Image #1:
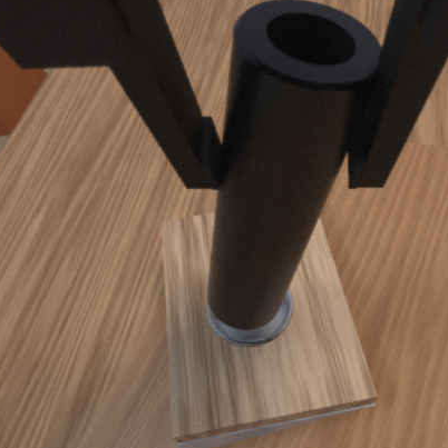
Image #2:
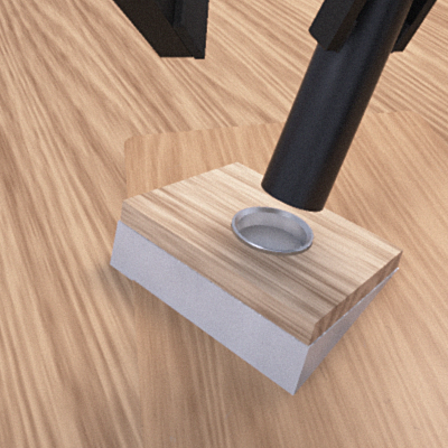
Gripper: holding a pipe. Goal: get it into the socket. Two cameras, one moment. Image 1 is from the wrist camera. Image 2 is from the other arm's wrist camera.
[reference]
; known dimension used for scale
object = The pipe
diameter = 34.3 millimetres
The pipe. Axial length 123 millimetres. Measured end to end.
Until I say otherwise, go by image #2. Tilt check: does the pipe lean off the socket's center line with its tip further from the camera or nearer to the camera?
nearer

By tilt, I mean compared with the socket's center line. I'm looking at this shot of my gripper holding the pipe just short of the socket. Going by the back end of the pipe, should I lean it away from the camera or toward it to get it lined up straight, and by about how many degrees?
Toward the camera, 9°

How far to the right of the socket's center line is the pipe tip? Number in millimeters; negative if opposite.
+6

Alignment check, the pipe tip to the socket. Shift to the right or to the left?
left
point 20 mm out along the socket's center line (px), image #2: [281, 194]
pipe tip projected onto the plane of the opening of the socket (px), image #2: [282, 234]
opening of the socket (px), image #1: [249, 303]
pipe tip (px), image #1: [244, 294]
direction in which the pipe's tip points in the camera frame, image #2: [-0.38, 0.91, 0.19]
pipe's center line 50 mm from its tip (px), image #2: [329, 105]

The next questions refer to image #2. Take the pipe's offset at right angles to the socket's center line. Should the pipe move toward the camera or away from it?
away

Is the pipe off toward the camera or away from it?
toward
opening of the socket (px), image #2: [273, 227]
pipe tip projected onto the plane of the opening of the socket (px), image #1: [249, 316]
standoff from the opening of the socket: 23 mm
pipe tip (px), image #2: [292, 195]
